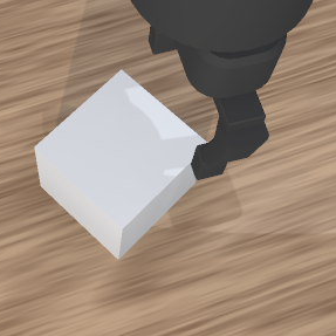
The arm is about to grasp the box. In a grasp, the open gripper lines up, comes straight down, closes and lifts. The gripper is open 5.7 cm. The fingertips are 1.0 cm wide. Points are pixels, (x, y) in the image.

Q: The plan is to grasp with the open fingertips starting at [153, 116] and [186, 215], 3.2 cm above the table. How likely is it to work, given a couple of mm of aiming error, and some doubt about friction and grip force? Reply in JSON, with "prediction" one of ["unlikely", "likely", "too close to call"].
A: {"prediction": "unlikely"}
